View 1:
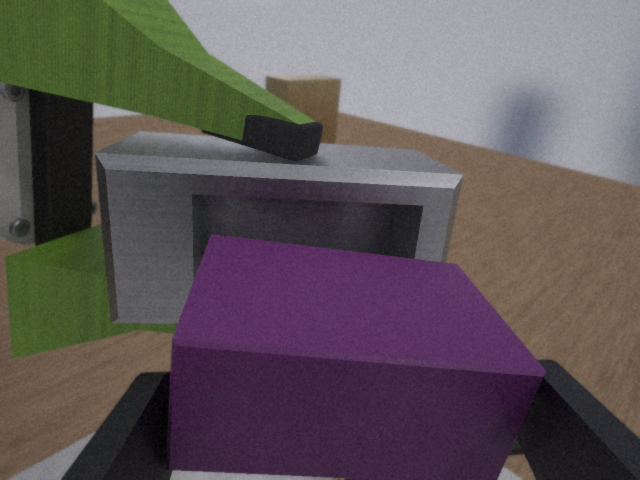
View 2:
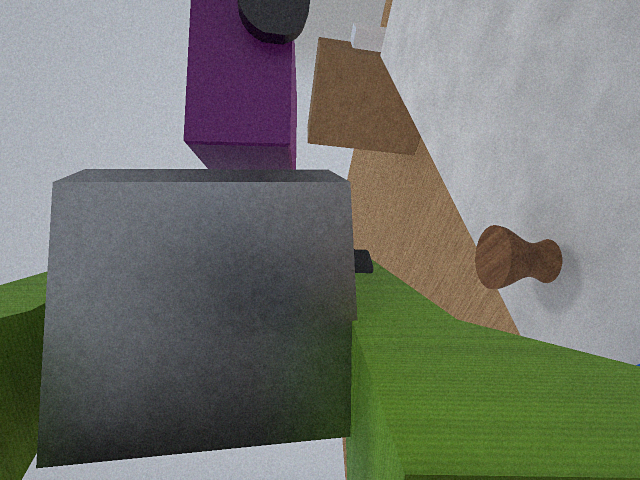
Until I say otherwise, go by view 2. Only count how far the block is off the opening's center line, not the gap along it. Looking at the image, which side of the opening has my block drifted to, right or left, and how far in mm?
Right, 4.6 mm

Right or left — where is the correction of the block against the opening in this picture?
Left

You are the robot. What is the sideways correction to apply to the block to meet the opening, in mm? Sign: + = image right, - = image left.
-4.6 mm

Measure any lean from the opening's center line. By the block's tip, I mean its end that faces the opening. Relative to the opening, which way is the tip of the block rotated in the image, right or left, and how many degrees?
Left, 2 degrees

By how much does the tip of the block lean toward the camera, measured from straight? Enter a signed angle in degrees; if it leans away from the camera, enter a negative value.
-2°

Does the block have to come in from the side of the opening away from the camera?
Yes

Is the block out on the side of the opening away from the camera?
Yes

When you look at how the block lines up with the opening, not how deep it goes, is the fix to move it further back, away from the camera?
No
